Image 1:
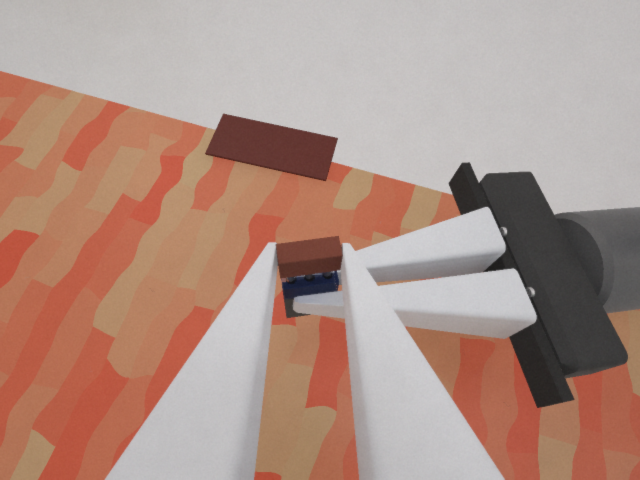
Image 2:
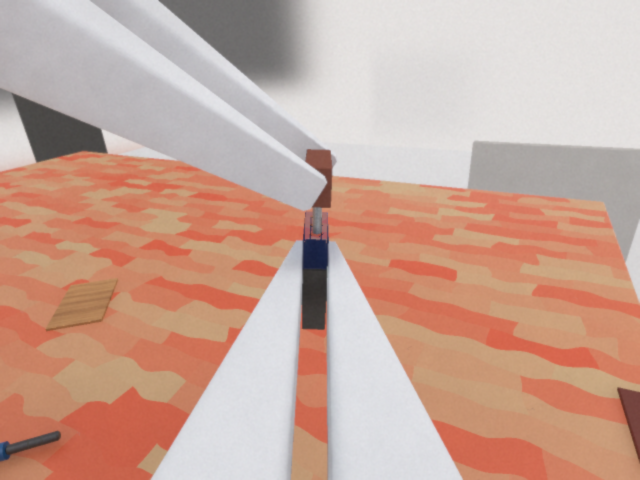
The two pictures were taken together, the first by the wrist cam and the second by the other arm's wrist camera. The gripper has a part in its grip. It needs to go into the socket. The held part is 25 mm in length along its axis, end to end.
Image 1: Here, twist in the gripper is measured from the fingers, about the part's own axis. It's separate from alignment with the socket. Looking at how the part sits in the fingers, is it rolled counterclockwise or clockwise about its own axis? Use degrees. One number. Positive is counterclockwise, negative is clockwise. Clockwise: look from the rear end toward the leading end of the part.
+9
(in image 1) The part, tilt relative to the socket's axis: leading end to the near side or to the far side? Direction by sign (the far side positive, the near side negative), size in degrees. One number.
0
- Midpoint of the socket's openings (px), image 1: (309, 276)
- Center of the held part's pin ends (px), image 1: (308, 275)
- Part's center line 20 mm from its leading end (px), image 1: (309, 255)
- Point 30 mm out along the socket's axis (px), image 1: (309, 243)
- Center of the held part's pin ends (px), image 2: (316, 223)
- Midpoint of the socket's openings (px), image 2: (316, 224)
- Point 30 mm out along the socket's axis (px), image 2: (318, 142)
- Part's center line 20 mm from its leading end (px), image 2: (318, 170)
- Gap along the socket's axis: 0 mm
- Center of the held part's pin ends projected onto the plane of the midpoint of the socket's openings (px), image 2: (316, 223)
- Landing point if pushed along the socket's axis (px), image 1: (308, 275)
